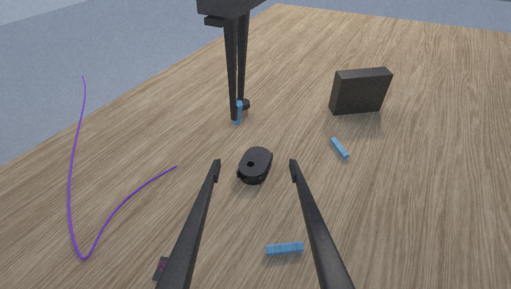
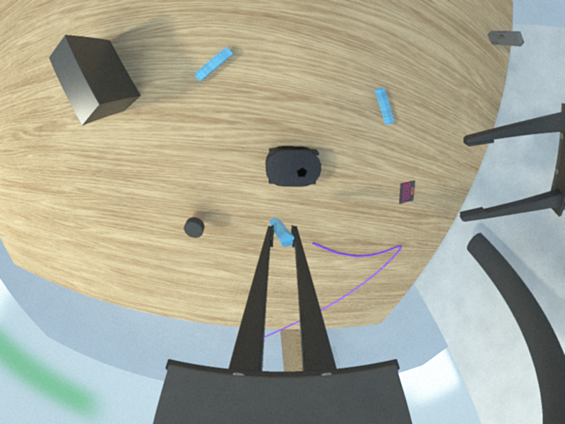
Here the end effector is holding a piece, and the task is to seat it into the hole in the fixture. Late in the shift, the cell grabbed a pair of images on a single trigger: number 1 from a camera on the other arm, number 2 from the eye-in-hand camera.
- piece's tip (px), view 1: (236, 122)
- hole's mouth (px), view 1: (250, 164)
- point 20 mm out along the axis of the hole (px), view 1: (249, 154)
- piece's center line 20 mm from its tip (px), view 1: (237, 113)
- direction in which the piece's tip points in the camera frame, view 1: [-0.14, 0.50, 0.85]
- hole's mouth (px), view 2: (301, 172)
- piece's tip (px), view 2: (274, 222)
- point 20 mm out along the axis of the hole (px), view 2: (305, 180)
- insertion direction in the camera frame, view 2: [-0.08, -0.53, 0.84]
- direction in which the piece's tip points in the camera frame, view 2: [-0.26, -0.29, 0.92]
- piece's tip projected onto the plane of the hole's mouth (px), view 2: (272, 199)
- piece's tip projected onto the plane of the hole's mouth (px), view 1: (238, 144)
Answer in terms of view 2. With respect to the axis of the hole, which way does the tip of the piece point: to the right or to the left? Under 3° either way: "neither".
left
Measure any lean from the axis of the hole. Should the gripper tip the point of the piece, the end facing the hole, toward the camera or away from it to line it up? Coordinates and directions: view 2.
Toward the camera
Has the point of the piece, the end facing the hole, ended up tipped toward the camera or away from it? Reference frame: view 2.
Away from it
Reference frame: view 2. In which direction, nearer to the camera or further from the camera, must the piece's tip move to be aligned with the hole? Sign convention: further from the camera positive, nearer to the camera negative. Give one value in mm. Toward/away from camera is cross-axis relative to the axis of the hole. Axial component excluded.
-24
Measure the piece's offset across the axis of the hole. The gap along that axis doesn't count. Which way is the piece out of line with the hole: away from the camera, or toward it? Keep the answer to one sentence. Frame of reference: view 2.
It is out of line away from the camera.
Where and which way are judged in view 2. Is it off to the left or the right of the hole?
left
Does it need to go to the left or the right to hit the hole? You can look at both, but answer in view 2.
right
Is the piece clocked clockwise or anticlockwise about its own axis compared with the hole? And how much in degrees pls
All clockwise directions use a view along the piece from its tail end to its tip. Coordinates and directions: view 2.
anticlockwise, 2°
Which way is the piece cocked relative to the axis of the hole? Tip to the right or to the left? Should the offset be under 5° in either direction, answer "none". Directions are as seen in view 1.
left
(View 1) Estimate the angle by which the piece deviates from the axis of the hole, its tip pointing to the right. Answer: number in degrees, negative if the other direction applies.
-8
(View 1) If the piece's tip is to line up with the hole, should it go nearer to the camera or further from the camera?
nearer
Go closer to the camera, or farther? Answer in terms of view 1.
Closer.
